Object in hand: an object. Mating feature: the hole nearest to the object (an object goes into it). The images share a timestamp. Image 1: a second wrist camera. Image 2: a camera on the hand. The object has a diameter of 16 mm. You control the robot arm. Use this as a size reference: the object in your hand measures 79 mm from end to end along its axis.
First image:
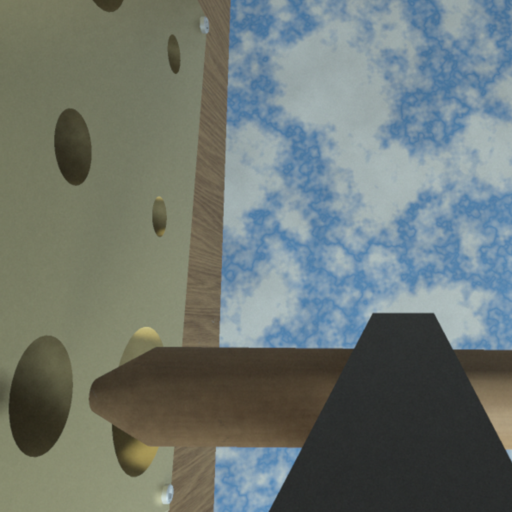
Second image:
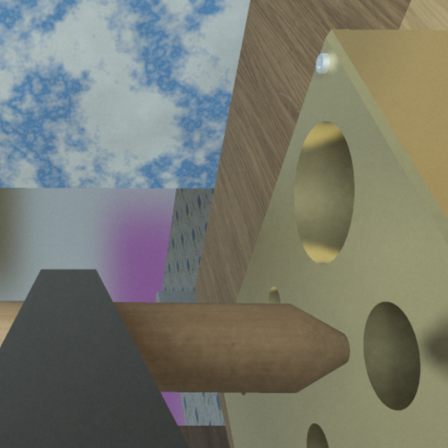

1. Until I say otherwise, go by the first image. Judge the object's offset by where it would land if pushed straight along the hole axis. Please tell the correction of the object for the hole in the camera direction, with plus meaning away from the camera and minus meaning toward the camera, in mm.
-1.4 mm
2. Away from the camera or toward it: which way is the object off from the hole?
away
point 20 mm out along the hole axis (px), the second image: (279, 354)
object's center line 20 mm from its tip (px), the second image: (233, 347)
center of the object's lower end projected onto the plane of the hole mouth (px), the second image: (386, 348)
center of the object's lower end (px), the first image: (96, 395)
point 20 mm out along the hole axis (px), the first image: (167, 395)
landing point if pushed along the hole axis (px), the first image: (48, 395)
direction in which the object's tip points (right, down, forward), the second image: [1.00, 0.01, 0.00]
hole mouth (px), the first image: (43, 395)
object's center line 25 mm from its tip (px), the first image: (249, 396)
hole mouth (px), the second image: (389, 355)
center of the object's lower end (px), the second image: (343, 348)
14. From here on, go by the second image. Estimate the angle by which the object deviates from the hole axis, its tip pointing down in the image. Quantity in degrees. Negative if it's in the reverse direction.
0
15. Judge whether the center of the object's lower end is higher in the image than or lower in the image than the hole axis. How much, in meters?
higher, 0.0012 m
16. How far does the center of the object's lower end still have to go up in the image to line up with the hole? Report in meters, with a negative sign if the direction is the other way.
-0.0012
